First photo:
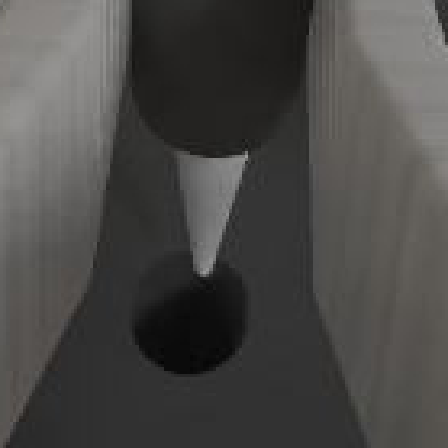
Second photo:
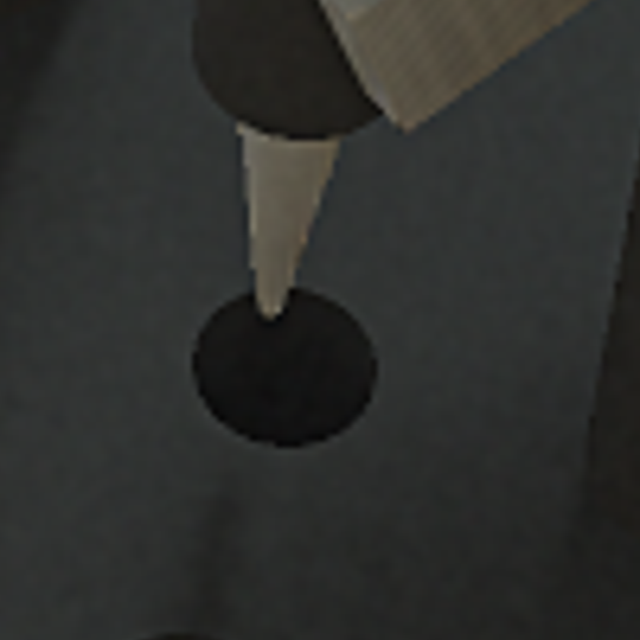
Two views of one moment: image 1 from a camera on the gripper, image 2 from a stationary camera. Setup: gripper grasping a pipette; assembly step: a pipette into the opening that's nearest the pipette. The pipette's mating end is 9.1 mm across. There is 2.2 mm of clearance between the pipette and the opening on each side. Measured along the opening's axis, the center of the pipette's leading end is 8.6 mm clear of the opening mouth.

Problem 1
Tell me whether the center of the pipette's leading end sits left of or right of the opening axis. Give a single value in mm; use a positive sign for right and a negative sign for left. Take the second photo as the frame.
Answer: -1.5
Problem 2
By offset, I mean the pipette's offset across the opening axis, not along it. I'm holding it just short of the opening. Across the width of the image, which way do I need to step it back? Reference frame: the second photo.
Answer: To the right.
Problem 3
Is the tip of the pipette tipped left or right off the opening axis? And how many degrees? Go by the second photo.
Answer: 0°
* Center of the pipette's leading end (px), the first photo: (203, 267)
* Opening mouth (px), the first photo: (189, 310)
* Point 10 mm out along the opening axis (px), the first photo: (192, 269)
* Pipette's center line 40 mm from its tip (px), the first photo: (218, 57)
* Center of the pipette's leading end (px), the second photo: (270, 305)
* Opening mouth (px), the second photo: (284, 366)
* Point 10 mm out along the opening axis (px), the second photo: (292, 300)
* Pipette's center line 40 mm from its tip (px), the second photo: (304, 22)
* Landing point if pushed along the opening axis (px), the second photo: (263, 362)
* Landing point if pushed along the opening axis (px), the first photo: (201, 302)
